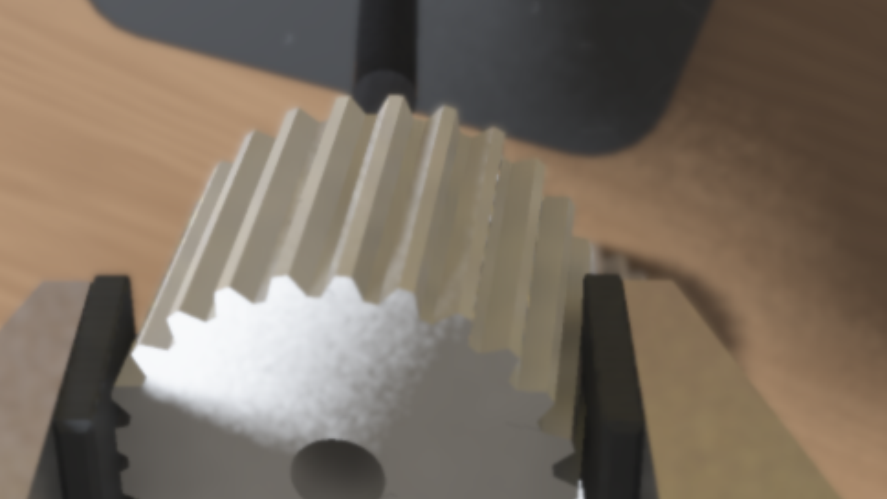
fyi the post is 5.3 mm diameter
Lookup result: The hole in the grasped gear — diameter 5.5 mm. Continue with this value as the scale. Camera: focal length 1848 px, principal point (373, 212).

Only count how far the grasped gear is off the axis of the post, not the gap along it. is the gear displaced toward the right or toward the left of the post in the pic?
toward the right
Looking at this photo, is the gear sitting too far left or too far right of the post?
It's sitting too far right.
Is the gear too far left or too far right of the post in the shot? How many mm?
Right, 0.9 mm
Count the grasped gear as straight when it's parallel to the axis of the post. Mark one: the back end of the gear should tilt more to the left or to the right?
right
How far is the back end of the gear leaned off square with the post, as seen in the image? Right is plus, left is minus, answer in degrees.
-7°
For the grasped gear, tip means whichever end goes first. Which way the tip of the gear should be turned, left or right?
It should be turned to the left.
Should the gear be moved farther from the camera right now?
Yes
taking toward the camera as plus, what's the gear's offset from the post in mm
+1.8 mm
